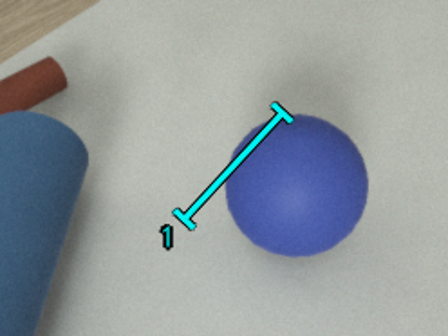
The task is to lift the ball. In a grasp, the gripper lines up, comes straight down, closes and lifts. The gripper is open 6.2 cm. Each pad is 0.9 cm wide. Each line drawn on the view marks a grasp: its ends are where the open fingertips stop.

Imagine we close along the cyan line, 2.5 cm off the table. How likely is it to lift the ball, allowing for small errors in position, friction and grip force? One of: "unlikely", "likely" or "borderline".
unlikely
